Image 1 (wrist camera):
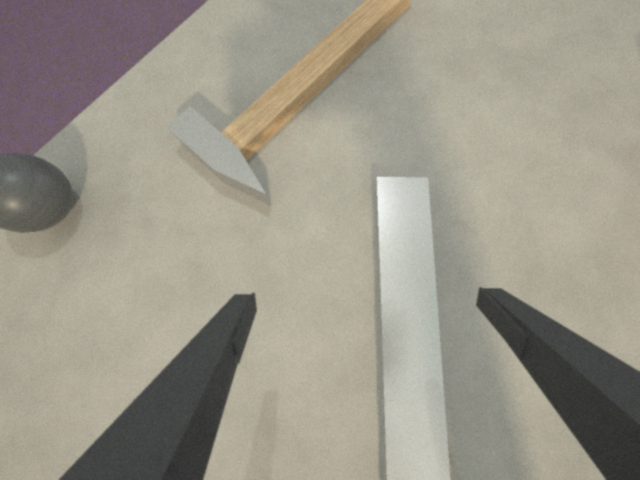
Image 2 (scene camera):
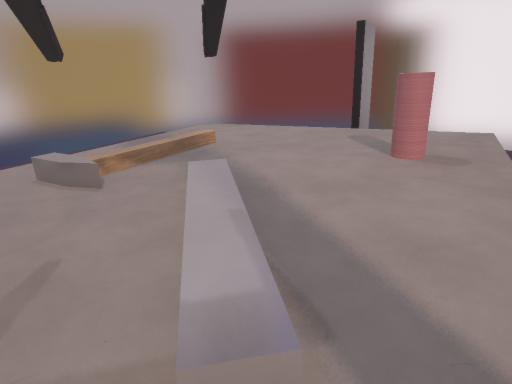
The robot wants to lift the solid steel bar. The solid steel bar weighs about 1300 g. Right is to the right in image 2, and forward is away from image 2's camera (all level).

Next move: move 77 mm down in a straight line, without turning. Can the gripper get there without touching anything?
Yes.
